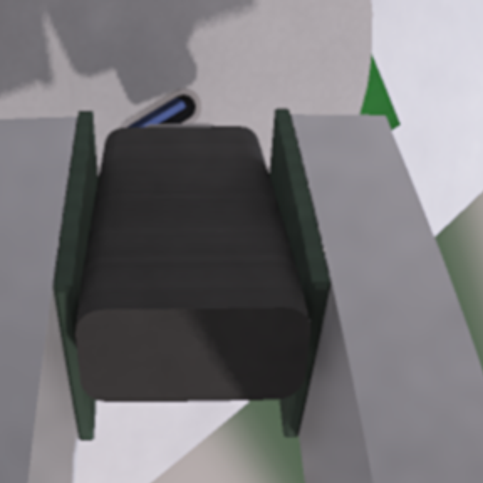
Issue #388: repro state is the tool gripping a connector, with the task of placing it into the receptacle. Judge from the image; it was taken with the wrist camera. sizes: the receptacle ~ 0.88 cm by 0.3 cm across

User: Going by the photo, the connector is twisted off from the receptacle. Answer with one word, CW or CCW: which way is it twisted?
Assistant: CW
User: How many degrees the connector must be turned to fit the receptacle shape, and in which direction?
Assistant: 27° counterclockwise
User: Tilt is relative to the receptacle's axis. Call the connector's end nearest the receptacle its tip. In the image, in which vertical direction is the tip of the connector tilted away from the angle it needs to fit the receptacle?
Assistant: Up
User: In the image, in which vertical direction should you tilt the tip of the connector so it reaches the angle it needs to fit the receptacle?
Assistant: Down
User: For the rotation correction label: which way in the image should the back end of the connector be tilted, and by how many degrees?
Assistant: Right, 14°
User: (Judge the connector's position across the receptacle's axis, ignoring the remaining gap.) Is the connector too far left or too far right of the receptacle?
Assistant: right
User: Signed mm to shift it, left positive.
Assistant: 1.1 mm
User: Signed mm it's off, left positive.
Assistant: -1.1 mm
